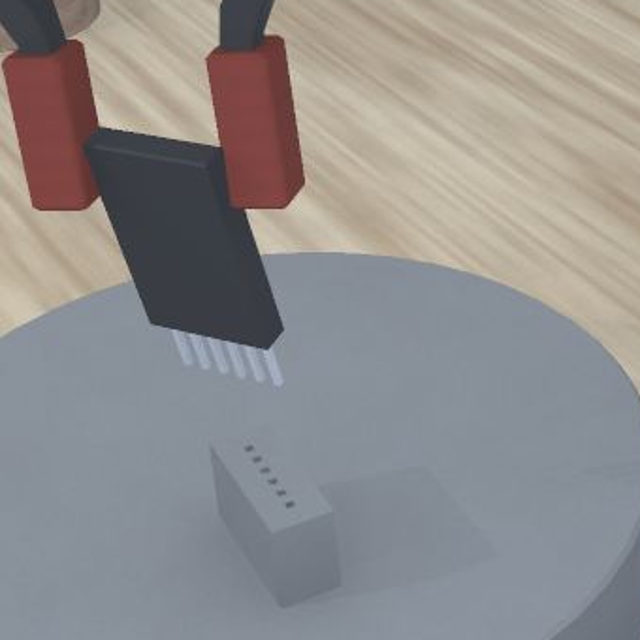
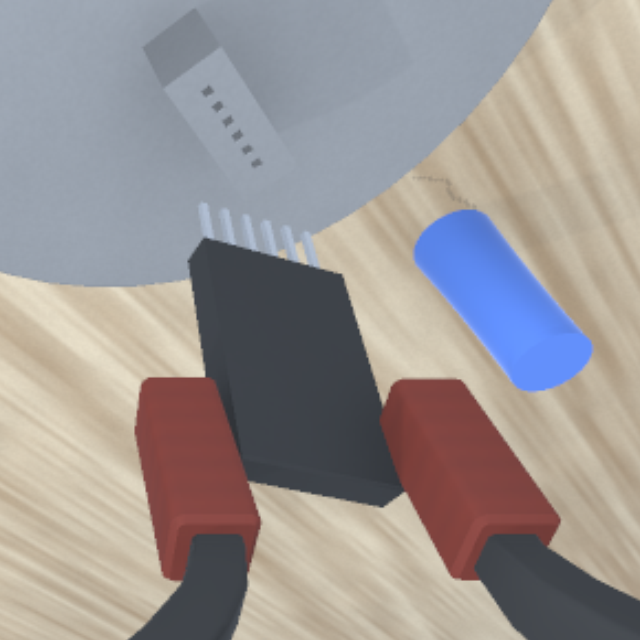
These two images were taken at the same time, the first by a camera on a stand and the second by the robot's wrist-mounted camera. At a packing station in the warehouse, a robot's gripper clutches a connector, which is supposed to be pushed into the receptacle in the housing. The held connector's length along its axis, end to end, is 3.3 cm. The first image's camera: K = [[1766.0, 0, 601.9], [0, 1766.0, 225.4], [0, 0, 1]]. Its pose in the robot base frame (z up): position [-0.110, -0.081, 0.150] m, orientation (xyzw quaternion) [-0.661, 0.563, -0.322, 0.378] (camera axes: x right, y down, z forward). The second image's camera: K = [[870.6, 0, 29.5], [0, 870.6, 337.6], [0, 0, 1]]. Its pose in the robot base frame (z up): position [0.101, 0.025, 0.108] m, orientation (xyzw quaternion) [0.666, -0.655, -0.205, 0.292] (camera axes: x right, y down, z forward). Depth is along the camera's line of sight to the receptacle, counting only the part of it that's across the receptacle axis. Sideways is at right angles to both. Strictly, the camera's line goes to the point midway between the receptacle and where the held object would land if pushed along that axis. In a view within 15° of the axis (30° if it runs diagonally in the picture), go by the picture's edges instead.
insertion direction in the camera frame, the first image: [0.00, 0.86, 0.51]
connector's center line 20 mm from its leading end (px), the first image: (185, 241)
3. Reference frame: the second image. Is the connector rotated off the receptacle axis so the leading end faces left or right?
right
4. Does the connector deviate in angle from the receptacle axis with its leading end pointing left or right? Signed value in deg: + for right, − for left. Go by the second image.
10.4
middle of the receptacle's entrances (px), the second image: (233, 129)
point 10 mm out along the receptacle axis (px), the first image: (261, 408)
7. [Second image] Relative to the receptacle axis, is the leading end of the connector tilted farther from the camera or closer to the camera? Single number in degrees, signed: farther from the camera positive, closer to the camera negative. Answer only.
-3.7
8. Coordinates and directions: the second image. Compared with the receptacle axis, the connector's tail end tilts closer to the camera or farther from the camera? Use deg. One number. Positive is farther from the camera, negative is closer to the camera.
3.7
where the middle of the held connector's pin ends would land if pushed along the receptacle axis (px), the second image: (214, 145)
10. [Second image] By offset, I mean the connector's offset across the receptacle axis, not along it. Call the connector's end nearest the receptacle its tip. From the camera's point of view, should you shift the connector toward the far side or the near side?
The near side
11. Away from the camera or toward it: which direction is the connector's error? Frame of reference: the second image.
Away from the camera.
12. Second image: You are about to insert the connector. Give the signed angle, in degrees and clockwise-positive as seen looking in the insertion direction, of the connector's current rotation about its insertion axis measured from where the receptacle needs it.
-34.0°
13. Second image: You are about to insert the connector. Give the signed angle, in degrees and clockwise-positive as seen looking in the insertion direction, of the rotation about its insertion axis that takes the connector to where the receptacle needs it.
+34.0°
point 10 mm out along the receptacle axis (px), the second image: (258, 171)
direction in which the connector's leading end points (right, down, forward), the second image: [0.01, -0.77, 0.64]
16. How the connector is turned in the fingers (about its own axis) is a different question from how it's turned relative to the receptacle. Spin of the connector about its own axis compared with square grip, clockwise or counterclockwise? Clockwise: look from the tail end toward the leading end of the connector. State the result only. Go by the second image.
clockwise
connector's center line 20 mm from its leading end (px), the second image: (287, 363)
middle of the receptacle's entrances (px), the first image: (269, 475)
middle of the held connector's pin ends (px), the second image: (254, 219)
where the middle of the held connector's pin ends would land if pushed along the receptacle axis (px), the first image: (247, 484)
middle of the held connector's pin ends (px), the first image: (233, 373)
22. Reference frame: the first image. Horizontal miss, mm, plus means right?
-3 mm
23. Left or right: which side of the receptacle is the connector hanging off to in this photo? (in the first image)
left
